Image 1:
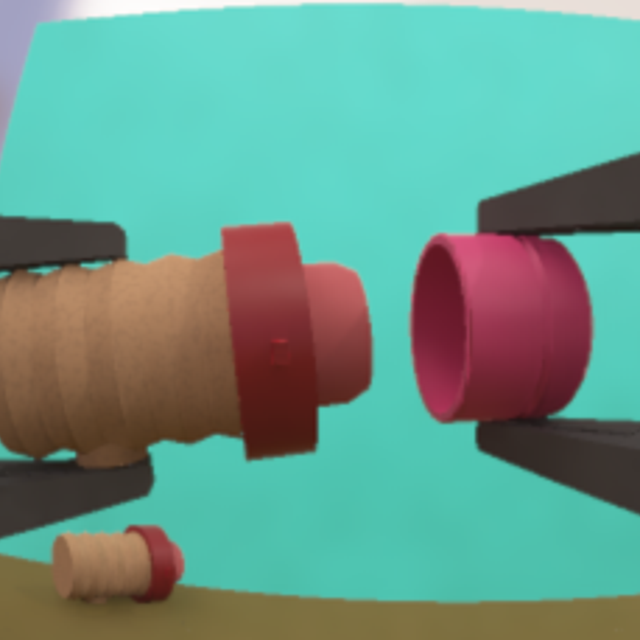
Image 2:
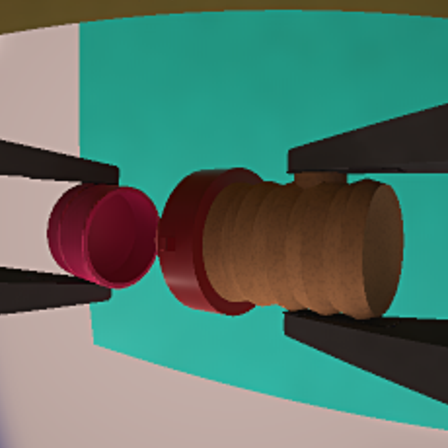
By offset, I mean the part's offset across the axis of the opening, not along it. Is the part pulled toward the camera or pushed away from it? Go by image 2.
pushed
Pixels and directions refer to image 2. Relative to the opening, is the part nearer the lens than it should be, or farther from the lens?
Farther
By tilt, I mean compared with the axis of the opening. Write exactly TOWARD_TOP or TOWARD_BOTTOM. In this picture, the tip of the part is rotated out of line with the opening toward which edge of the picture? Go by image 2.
TOWARD_BOTTOM
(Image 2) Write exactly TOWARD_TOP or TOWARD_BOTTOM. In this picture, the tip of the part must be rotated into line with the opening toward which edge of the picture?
TOWARD_TOP
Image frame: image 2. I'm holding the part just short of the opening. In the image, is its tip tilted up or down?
Down
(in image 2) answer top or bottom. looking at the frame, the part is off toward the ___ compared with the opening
top
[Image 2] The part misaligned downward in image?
No
